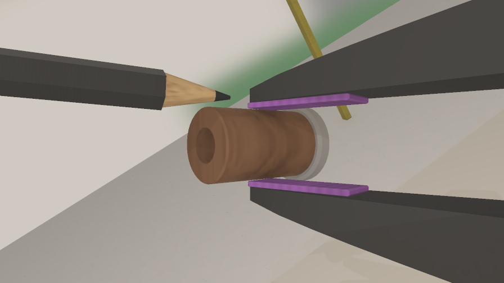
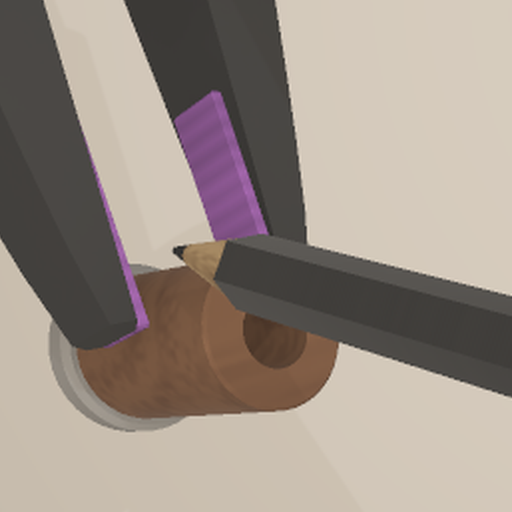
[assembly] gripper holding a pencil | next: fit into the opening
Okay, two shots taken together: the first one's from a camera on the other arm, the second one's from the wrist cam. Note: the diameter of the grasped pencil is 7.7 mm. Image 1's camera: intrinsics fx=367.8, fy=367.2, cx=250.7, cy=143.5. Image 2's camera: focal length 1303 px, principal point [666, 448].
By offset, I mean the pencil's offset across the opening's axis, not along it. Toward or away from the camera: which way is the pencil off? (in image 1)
Toward the camera

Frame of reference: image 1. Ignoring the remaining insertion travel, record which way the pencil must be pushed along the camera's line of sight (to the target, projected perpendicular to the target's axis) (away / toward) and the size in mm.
Away, 9.6 mm

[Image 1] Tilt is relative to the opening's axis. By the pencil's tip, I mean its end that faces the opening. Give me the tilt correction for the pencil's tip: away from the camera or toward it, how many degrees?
Away from the camera, 15°

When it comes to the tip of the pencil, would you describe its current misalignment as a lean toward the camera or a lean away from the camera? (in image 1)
Toward

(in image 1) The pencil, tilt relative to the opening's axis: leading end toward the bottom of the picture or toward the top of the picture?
Down
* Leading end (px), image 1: [229, 97]
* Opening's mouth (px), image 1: [205, 145]
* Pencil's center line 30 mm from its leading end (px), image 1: [63, 78]
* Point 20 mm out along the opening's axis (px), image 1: [114, 147]
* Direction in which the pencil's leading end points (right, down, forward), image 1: [0.91, 0.05, 0.41]
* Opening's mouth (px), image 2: [275, 331]
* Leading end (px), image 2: [175, 250]
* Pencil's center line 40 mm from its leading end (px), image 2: [425, 321]
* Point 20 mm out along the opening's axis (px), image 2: [393, 316]
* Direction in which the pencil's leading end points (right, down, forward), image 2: [-0.75, -0.24, 0.61]
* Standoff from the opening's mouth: 0.02 cm
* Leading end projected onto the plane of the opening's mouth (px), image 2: [174, 250]
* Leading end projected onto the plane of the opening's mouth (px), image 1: [230, 97]
